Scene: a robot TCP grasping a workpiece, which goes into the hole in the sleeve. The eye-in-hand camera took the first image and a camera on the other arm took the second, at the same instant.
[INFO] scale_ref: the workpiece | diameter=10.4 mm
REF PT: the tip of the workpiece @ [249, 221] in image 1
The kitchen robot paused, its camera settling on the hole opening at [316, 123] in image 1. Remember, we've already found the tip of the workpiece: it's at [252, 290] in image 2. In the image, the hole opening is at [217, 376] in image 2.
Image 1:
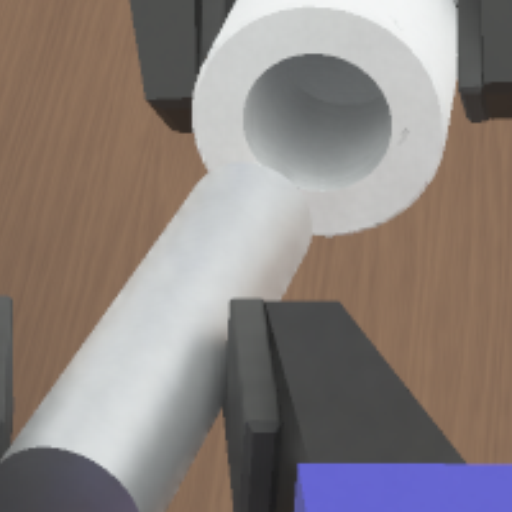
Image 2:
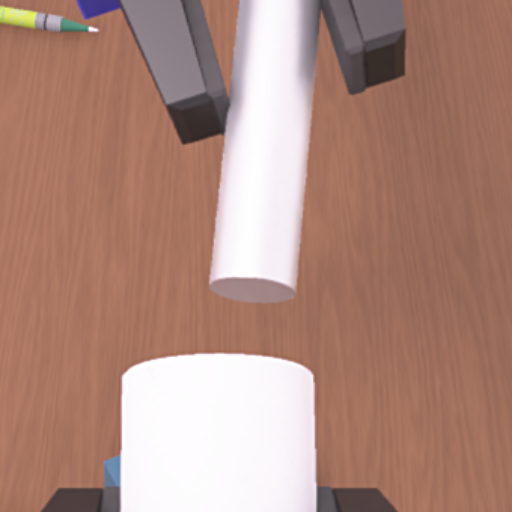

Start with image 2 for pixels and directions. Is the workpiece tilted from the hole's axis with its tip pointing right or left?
left
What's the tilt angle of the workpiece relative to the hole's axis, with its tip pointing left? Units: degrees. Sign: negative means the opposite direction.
6.0
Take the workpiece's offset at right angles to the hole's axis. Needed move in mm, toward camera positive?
3.7 mm
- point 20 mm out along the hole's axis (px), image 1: [281, 227]
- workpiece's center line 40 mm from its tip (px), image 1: [76, 498]
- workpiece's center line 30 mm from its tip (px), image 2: [274, 62]
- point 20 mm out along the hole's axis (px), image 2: [217, 212]
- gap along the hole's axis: 11.4 mm
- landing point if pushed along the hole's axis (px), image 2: [253, 382]
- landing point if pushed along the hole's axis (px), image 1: [271, 163]
